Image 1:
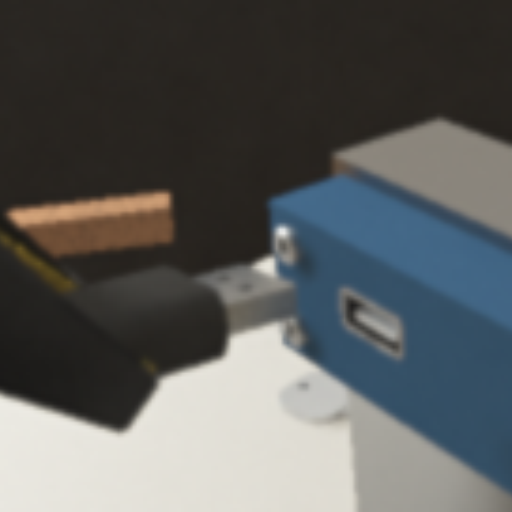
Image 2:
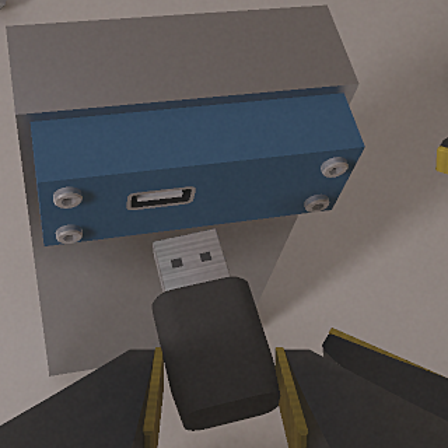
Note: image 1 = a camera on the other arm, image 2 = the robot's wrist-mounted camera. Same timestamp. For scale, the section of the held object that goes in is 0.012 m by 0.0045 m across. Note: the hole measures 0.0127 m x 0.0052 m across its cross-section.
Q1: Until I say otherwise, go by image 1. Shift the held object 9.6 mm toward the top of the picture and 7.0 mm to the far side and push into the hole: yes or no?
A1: No. That move goes the wrong way. Tilt the held object's back end 5° toward the bottom of the picture and 5° to the far side, pivoting on its tip. Turn it 7° clockwise, as seen from its back end. Move the held object 9.6 mm toward the bottom of the picture and 7.0 mm to the far side. Then slide it straight in.

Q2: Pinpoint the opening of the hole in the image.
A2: (371, 322)

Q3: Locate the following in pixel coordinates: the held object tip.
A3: (271, 289)

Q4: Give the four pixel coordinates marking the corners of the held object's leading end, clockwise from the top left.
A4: (245, 263), (297, 284), (298, 317), (247, 295)

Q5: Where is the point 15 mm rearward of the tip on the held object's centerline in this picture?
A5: (174, 316)

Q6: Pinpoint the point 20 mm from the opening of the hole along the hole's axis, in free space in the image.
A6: (258, 374)

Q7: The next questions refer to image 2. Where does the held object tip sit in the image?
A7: (184, 241)

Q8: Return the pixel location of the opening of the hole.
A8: (161, 198)

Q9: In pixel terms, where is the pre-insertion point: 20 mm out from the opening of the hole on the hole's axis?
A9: (179, 284)

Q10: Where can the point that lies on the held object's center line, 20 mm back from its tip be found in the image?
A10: (211, 336)

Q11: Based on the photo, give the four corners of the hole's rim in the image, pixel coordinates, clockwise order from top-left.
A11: (131, 195), (192, 188), (189, 201), (130, 208)

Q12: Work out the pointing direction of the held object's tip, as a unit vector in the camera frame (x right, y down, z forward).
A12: [-0.24, -0.76, 0.60]

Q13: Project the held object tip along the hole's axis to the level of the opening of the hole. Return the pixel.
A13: (167, 166)

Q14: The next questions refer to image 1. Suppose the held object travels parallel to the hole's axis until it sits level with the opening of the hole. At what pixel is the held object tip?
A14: (369, 250)
